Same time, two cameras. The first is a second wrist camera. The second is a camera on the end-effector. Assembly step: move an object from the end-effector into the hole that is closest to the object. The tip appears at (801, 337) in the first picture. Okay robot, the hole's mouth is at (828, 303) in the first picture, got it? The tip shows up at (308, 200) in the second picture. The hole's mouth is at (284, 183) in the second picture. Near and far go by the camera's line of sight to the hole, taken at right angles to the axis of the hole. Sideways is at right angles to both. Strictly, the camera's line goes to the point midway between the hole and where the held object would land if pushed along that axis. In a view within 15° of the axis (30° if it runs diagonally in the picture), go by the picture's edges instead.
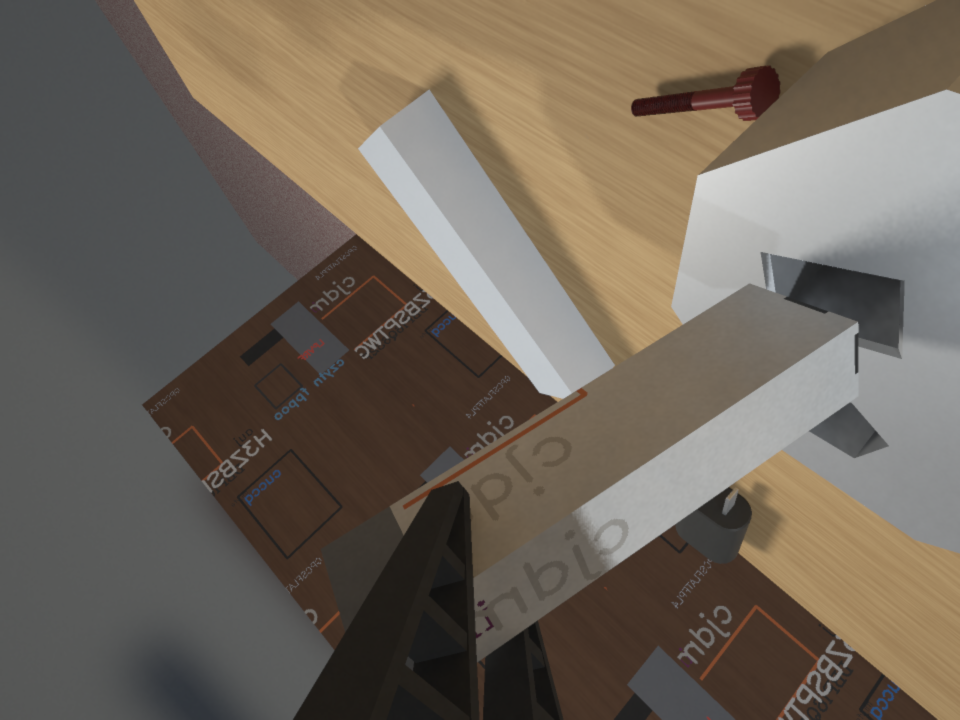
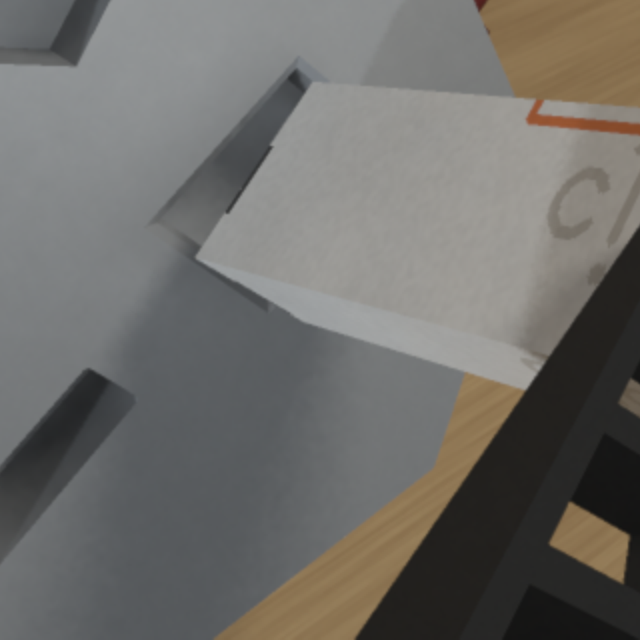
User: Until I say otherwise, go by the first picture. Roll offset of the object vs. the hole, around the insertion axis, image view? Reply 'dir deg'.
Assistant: ccw 3.8

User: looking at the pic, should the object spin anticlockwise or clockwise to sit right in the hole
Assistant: clockwise

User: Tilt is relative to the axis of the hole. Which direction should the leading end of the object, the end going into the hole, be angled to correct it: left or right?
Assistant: left

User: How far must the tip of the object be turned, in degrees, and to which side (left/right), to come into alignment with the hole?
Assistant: 13.2 degrees, left
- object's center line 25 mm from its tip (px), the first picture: (673, 421)
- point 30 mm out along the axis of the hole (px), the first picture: (714, 436)
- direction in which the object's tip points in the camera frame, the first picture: [0.85, -0.50, 0.19]
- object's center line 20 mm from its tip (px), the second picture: (433, 225)
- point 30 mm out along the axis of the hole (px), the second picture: (396, 252)
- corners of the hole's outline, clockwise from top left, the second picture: (299, 68), (394, 147), (268, 300), (159, 224)
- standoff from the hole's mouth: 8 mm
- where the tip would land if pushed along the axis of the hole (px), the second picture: (282, 185)
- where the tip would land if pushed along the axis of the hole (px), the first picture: (830, 304)

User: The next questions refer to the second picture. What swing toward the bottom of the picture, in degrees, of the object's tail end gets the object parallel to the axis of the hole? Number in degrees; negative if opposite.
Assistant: +10.4

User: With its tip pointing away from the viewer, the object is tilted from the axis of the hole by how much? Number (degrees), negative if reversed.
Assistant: -8.2
